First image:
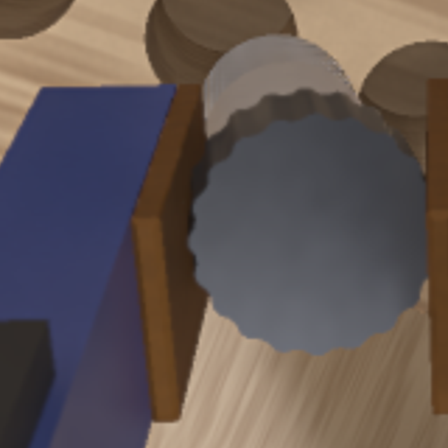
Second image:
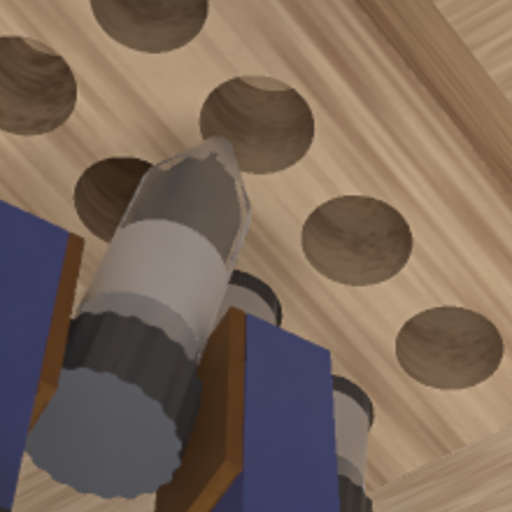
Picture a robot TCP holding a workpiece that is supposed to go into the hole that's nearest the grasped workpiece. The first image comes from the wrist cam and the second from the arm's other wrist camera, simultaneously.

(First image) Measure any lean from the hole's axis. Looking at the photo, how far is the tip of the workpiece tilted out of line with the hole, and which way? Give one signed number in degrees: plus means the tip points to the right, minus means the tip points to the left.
-4°

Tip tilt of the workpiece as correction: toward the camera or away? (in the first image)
As correction, the tip should be tilted 5° toward the camera.

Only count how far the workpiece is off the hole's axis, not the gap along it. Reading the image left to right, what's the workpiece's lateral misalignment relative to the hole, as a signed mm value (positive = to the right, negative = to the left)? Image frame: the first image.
+4.9 mm
